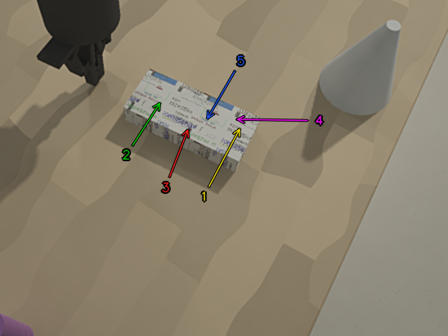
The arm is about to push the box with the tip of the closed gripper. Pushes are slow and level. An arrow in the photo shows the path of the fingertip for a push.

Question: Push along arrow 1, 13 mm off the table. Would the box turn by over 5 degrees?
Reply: Yes.
